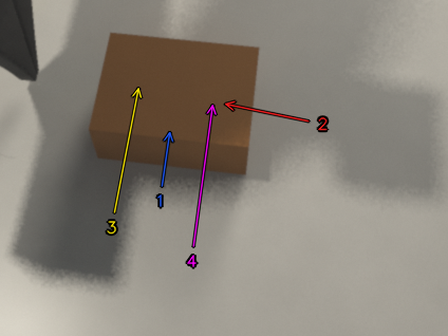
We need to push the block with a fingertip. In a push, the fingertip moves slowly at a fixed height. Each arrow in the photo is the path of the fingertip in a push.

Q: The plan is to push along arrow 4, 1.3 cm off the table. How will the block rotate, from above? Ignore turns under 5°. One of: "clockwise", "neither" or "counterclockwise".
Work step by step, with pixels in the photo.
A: The push goes from [193, 246] to [212, 105].
In the photo, it goes mostly up.
The center of mass is at [177, 103].
The push's line passes right of the center of mass.
Pushing up, right of the center of mass, turns it counterclockwise.
Answer: counterclockwise
